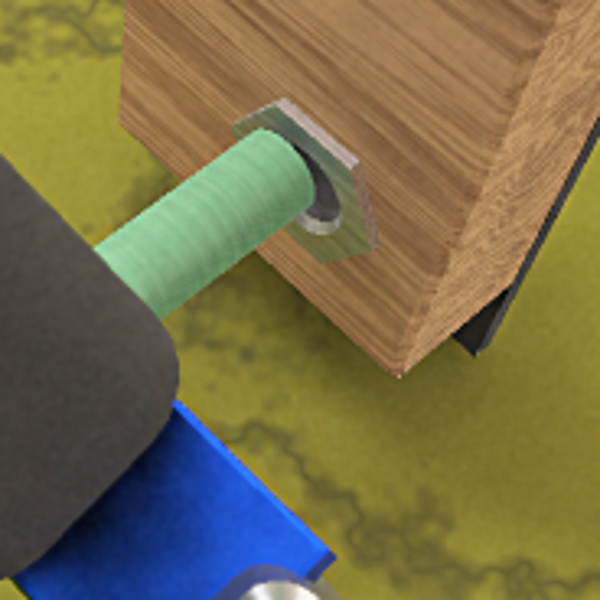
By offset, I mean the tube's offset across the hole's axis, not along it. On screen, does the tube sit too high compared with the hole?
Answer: Yes
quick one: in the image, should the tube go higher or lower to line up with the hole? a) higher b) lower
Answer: b
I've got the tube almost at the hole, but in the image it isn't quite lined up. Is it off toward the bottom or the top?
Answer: top
